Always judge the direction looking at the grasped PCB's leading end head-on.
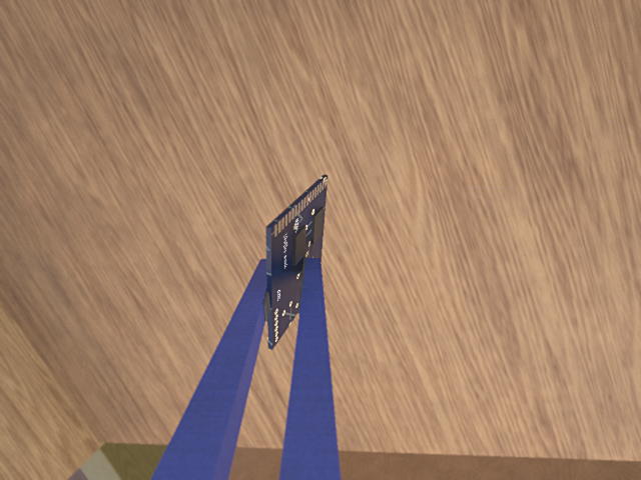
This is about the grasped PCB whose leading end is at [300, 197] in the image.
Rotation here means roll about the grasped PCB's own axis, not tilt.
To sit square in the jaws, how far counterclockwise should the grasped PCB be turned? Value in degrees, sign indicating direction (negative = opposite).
22.3
